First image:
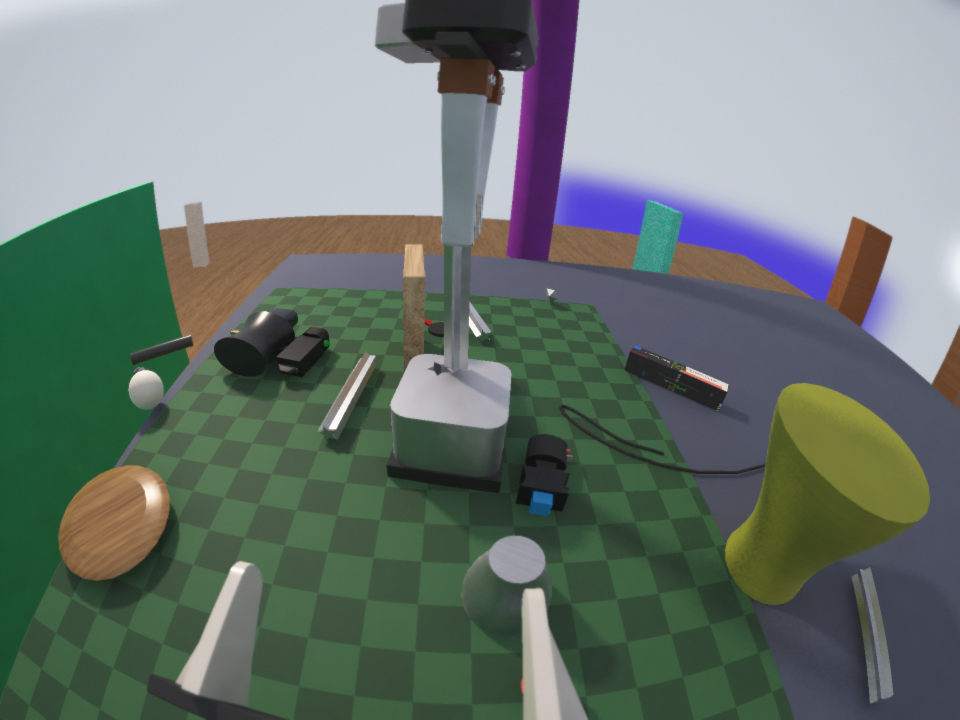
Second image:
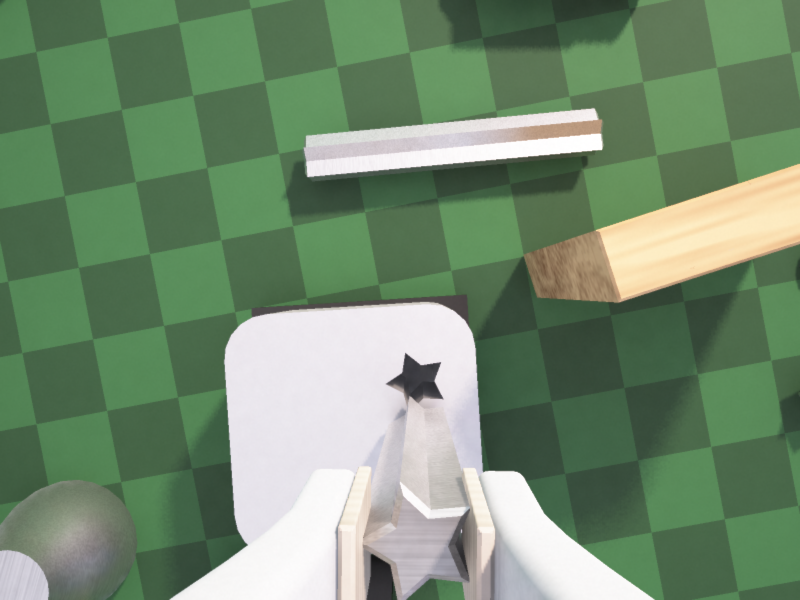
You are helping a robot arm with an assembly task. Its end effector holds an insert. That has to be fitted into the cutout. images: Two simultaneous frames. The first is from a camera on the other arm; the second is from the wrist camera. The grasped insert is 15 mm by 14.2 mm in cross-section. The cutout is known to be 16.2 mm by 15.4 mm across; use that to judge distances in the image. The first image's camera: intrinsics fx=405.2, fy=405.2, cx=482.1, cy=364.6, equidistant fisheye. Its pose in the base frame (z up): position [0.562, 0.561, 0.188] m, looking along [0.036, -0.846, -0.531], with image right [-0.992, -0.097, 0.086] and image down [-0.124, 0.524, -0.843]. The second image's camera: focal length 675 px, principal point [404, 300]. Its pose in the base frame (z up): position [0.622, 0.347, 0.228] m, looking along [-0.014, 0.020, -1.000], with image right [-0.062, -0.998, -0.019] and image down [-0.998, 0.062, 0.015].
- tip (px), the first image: [456, 366]
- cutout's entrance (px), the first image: [439, 368]
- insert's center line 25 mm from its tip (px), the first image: [457, 331]
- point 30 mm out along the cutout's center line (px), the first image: [441, 326]
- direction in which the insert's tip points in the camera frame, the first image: [-0.04, 0.85, 0.53]
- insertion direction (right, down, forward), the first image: [-0.09, 0.84, 0.53]
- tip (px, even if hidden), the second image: [418, 424]
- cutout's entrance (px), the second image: [416, 382]
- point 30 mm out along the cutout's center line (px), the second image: [416, 400]
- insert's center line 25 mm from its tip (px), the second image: [418, 441]
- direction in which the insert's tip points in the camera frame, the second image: [0.02, 0.03, 1.00]
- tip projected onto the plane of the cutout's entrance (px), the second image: [418, 421]
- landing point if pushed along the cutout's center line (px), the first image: [456, 370]
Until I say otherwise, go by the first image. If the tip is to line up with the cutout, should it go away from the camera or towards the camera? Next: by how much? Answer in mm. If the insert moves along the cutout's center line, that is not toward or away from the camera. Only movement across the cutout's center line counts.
1.7 mm away
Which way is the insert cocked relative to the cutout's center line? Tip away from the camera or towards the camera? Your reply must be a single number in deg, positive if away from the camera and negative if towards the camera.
-1
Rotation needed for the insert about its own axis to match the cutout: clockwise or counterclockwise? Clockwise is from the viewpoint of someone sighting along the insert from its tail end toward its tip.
counterclockwise
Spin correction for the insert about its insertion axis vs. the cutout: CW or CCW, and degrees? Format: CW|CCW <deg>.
CCW 4
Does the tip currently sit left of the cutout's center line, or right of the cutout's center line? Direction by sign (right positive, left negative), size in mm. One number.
+10.5
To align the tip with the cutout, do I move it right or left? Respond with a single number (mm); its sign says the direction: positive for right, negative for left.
-10.5
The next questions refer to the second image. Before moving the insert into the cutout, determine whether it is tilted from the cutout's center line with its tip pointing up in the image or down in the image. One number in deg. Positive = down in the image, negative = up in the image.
+3
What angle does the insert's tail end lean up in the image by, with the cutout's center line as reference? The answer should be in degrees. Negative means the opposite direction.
+3
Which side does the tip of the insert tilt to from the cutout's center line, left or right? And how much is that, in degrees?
0°
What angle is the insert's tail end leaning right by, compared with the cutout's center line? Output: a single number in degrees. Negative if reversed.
0
